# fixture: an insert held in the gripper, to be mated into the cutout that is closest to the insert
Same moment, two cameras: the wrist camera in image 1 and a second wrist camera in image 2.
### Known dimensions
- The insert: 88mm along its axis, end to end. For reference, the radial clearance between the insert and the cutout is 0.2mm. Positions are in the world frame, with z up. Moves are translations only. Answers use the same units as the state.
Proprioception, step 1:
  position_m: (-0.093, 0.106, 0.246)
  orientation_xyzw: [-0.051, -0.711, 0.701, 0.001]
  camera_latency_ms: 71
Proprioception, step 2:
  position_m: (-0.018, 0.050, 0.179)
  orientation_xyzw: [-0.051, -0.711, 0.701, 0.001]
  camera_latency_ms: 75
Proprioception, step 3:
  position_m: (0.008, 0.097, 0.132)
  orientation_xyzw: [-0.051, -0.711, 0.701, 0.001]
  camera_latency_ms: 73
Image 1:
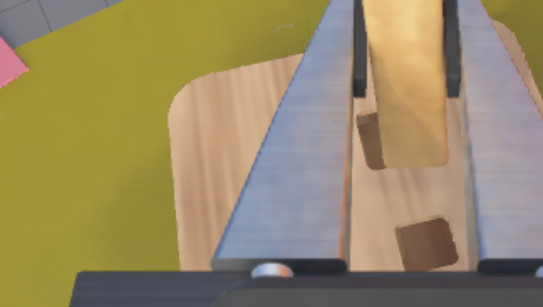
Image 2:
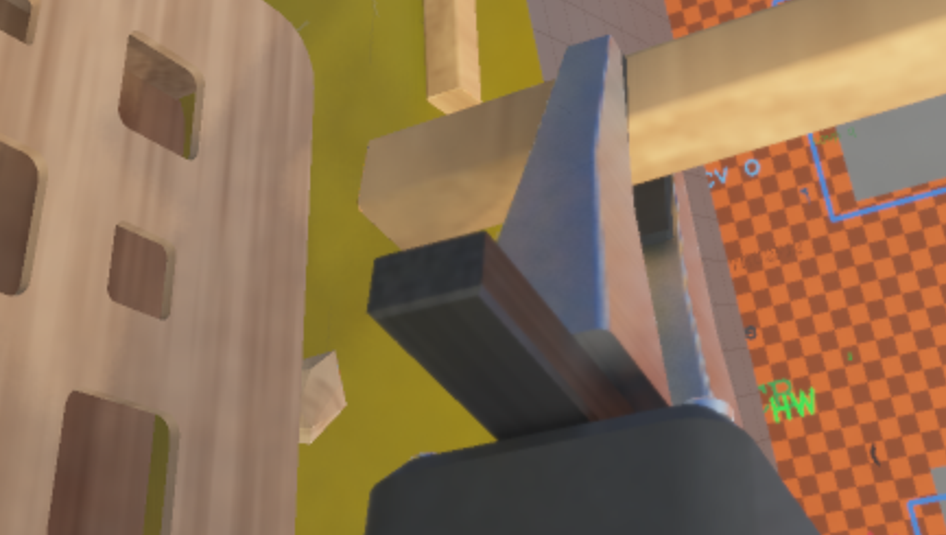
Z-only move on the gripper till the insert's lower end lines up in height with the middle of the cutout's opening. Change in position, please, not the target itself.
(0.000, 0.000, -0.045)

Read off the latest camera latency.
73 ms

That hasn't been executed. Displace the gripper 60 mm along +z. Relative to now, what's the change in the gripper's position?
(0.000, 0.000, 0.060)
